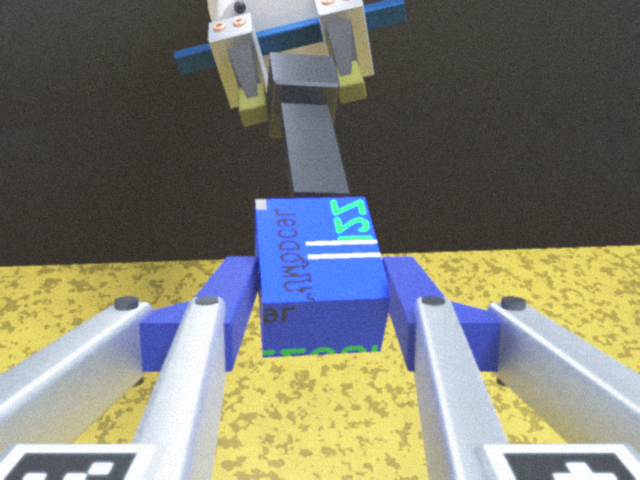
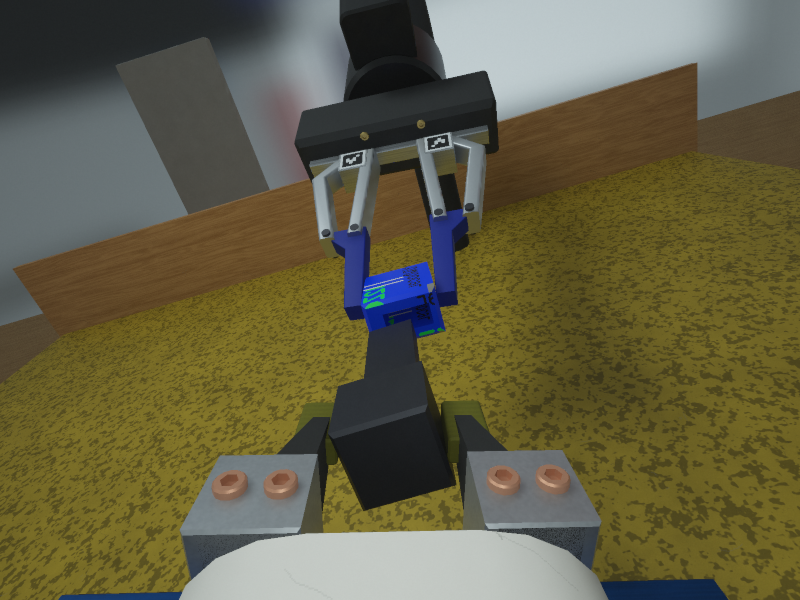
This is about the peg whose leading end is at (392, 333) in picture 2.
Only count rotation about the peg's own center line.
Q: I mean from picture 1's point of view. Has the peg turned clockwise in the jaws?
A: Yes
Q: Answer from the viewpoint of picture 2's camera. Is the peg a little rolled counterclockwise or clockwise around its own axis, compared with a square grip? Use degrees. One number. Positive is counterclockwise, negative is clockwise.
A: +18
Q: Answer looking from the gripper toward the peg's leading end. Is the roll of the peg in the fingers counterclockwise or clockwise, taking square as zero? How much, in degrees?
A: Counterclockwise, 18°
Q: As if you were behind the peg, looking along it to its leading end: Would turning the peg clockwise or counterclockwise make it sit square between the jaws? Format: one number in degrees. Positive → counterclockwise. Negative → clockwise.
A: -18
